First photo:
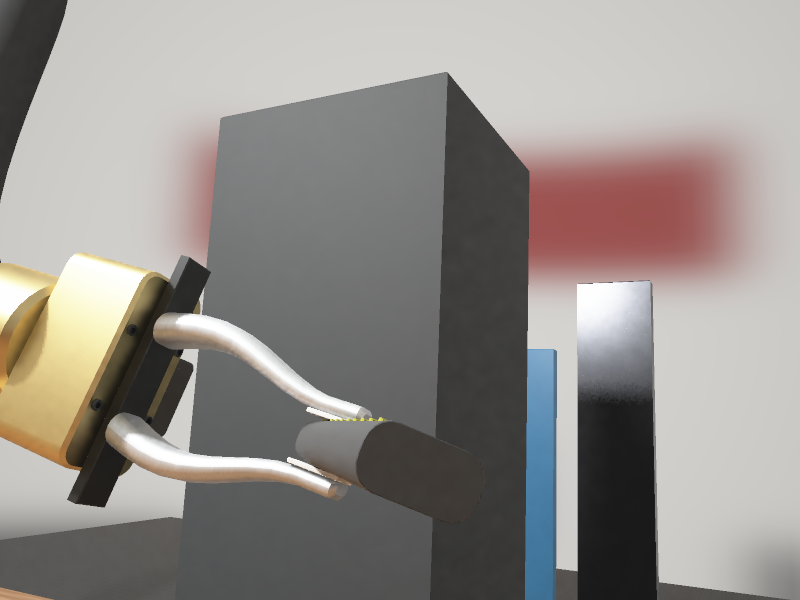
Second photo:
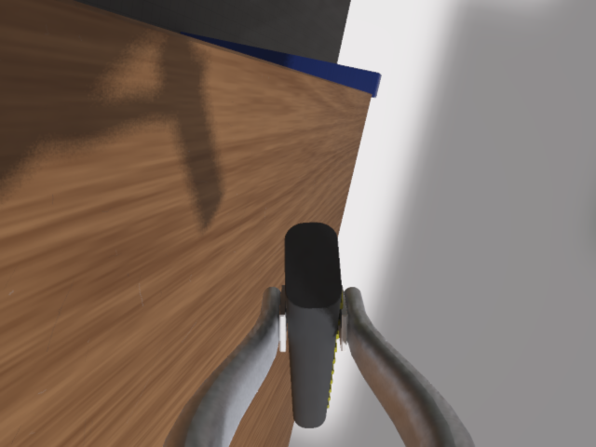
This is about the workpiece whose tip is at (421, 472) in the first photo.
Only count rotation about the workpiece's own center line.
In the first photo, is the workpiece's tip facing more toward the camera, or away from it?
toward
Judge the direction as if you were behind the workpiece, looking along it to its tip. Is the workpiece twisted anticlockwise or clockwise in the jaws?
anticlockwise
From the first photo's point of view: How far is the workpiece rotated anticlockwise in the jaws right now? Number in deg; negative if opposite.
-1.7
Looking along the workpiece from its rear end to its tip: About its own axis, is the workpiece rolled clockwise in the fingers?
no
